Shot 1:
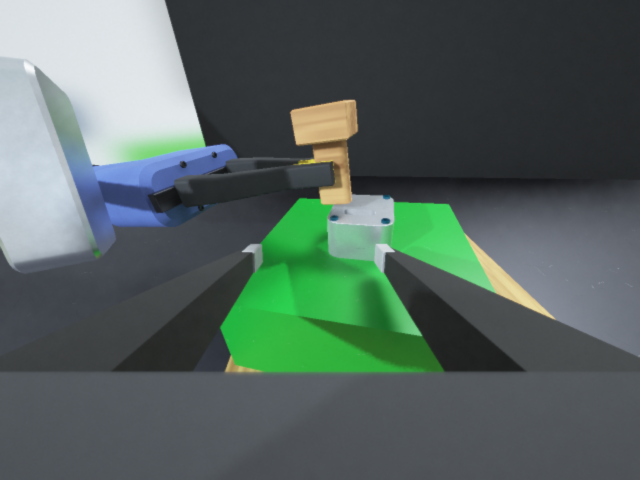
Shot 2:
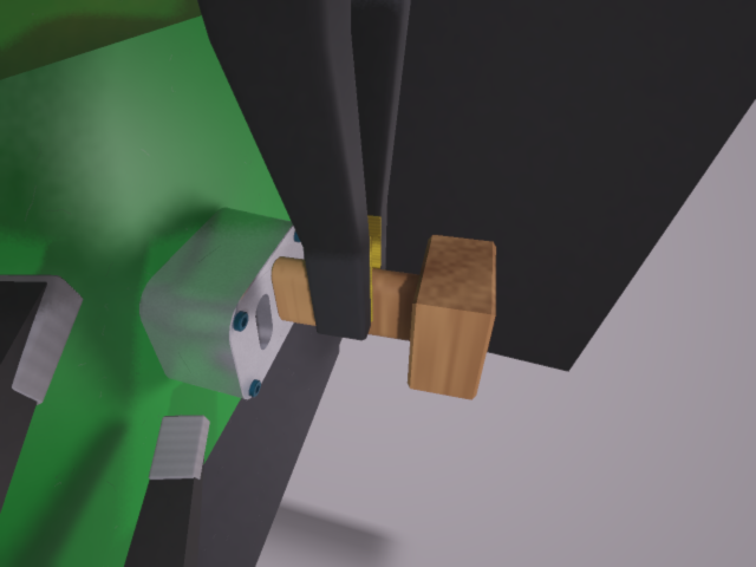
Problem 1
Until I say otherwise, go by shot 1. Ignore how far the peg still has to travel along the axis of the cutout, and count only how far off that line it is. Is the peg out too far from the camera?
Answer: Yes
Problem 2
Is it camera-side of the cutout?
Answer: No.
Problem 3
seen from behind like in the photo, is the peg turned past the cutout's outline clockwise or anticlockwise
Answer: clockwise
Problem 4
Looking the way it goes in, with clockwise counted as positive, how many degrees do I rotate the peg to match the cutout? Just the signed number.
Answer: -4
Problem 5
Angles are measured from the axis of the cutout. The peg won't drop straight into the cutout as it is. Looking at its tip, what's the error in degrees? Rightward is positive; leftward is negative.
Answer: +6°
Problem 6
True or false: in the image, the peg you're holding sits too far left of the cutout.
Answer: True
